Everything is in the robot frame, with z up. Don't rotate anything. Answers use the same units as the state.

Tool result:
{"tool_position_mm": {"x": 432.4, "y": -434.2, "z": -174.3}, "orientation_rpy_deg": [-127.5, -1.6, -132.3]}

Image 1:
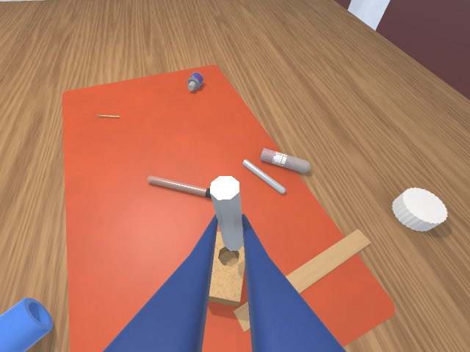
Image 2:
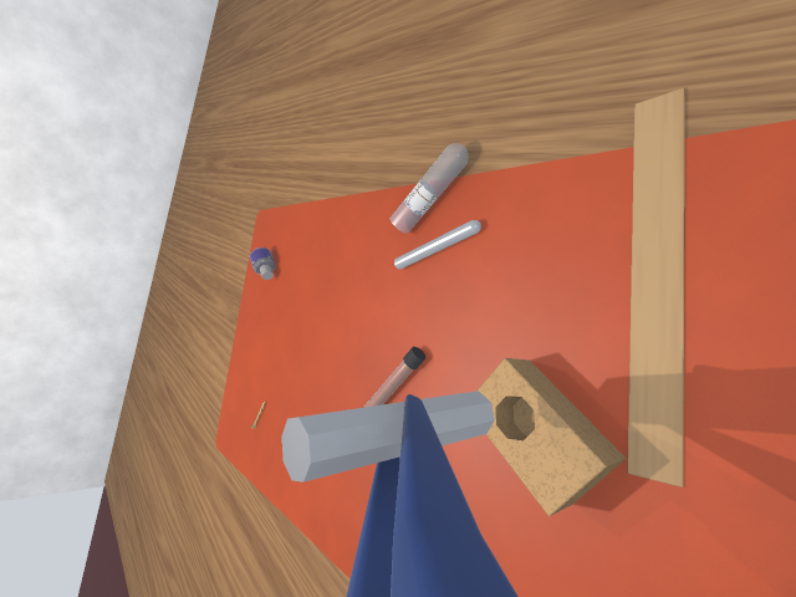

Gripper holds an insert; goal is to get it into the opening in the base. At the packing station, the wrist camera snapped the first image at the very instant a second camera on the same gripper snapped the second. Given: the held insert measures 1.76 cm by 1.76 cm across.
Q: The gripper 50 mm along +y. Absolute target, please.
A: {"x": 432.4, "y": -384.2, "z": -174.3}

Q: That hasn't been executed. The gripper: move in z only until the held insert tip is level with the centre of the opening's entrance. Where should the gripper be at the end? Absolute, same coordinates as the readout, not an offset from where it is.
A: {"x": 432.4, "y": -434.2, "z": -207.7}
